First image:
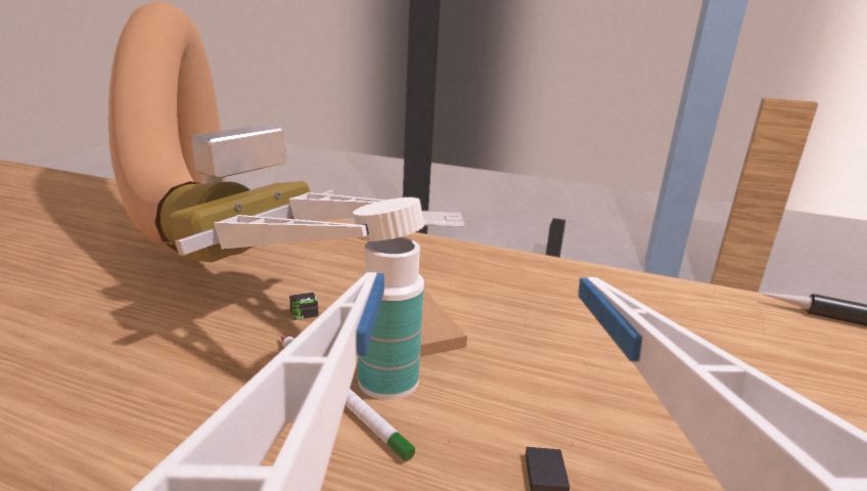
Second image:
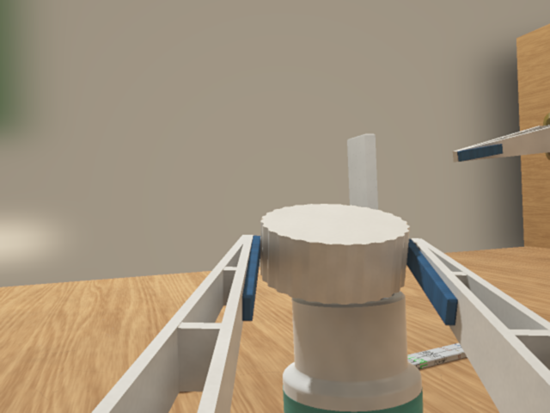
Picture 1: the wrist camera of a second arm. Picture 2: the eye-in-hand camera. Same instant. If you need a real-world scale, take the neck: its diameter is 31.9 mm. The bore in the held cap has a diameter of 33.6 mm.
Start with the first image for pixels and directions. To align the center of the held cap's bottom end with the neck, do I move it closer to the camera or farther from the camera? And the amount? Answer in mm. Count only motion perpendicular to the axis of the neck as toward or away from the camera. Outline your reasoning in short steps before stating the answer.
The first image: leading end at [391, 230], neck at [392, 245]
The second image: leading end at [331, 274], neck at [347, 293]
Let g be the gap along the axis, d the offset away from the first image's camera, and s the offset to the right in the first image
s ≈ -1.0 mm
In the first image it looks 8.6 mm out along the axis: 0.93 g + 0.37 d = 8.6
In the second image it looks -4.1 mm across the axis (right is positive): -0.69 d - 0.73 s = -4.1
Solving: g = 6.5 mm, d = 7.0 mm
=> closer, 7.0 mm
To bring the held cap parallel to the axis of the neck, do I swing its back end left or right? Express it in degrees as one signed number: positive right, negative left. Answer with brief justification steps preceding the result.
Leading end at [391, 230]
10 mm back along its center line: [387, 214]
If it were straight, that would be at [391, 214]
The difference has a component of 3.8 px left
At about 1.73 px/mm, that's 3.8 / 1.73 = 2.2 mm
Its back end leans asin(2.2 / 10) = 13° that way, so its leading end points right
=> 13
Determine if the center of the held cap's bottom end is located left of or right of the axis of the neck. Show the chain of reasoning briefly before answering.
Leading end at [391, 230], neck at [392, 245]
Gap along the axis ≈ 6.5 mm
Pushed straight on, it lands at [390, 241]
Its miss has a component of 1.7 px left
Scale that way ≈ 1.72 px/mm
Offset = 1.7 / 1.72 = 1.0 mm
=> left
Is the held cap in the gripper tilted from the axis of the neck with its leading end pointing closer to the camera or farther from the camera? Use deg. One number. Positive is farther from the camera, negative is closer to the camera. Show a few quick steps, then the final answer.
If it were straight, the held cap would be seen about 70° from end-on
It's seen about 77° from end-on
Its back end leans 77 - 70 = 7° farther from the camera, so its leading end points closer to the camera
=> -7
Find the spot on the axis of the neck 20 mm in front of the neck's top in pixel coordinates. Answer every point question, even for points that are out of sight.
[393, 212]
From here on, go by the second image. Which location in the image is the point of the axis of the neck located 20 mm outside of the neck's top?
[344, 223]
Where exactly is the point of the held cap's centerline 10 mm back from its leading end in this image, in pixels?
[333, 239]
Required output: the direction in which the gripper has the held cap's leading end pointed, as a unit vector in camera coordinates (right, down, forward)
[-0.02, 0.97, 0.24]
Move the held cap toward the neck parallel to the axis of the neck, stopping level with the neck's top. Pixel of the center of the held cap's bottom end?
[332, 297]
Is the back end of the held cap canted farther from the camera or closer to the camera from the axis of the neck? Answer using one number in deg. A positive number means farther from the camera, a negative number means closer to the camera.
-13
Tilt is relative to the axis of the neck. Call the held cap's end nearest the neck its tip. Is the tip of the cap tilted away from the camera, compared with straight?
Yes
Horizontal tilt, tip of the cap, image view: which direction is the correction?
Right
